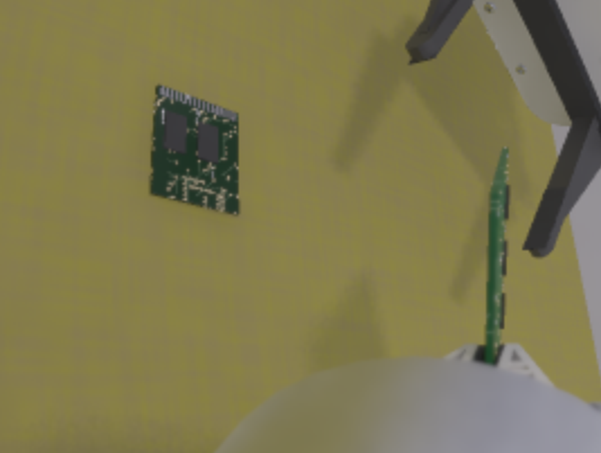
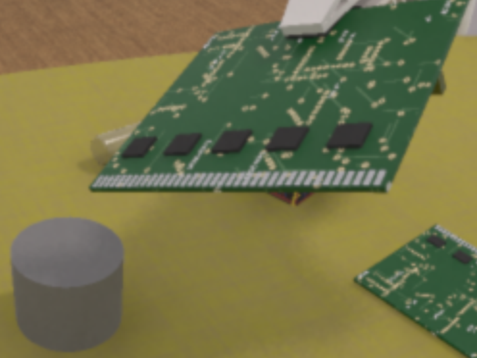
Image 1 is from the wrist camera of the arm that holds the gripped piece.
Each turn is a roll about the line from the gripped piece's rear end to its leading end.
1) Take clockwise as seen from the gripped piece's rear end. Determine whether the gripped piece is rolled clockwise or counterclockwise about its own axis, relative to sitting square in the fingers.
clockwise

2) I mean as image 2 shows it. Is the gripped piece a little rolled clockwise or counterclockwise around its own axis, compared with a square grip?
counterclockwise

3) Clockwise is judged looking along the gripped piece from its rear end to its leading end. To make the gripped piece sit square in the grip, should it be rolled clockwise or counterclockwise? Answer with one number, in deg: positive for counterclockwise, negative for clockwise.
4
